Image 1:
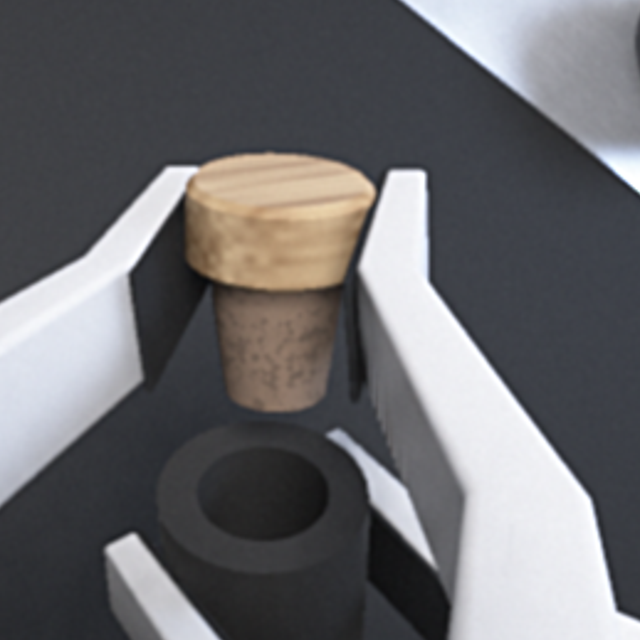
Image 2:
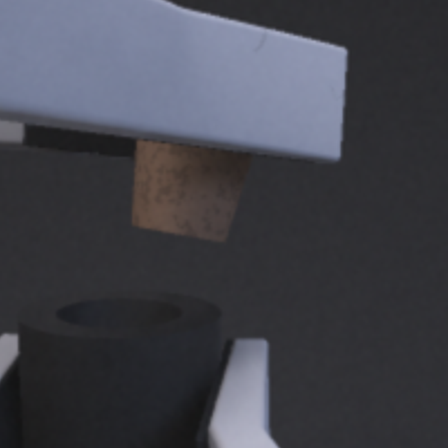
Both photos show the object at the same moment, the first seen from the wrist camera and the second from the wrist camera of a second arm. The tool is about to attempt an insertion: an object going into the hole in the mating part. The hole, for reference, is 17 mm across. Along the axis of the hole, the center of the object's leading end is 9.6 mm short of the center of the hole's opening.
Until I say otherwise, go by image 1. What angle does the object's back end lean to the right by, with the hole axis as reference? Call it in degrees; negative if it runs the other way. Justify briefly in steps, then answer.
Leading end at (275, 387)
20 mm back along its center line: (278, 242)
If it were straight, that would be at (275, 260)
The difference has a component of 3.1 px to the right
At about 8.26 px/mm, that's 3.1 / 8.26 = 0.4 mm
Its back end leans asin(0.4 / 20) = 1° that way, so its leading end points to the left
So: 1

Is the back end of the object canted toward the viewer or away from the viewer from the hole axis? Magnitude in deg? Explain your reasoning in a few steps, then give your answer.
Leading end at (275, 387)
20 mm back along its center line: (278, 242)
If it were straight, that would be at (275, 260)
The difference has a component of 22.6 px away from the viewer
At about 4.74 px/mm, that's 22.6 / 4.74 = 4.8 mm
Its back end leans asin(4.8 / 20) = 14° that way, so its leading end points toward the viewer
So: 14° away

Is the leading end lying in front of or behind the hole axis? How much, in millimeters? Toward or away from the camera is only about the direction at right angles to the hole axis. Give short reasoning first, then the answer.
Image 1: leading end at (275, 387), hole at (263, 492)
Image 2: leading end at (178, 233), hole at (119, 312)
Let g be the gap along the axis, d the offset away from image 1's camera, and s the offset to the right in image 1
s ≈ 1.8 mm
In image 1 it looks 13.4 mm out along the axis: 0.7 g + 0.72 d - 0.01 s = 13.4
In image 2 it looks 10.5 mm out along the axis: 0.97 g + 0.15 d - 0.17 s = 10.5
Solving: g = 9.7 mm, d = 9.2 mm
So: 9.2 mm behind

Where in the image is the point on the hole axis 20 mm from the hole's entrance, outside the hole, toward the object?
(260, 373)

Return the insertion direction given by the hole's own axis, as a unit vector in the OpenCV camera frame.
[-0.13, 0.86, 0.49]

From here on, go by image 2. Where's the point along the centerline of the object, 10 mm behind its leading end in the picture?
(192, 161)

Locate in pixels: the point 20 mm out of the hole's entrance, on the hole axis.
(118, 161)

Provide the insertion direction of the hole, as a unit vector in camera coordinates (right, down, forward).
[-0.03, 0.98, 0.21]

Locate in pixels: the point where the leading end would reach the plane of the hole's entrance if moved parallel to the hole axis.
(178, 302)

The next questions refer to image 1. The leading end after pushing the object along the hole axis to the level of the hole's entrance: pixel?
(275, 441)
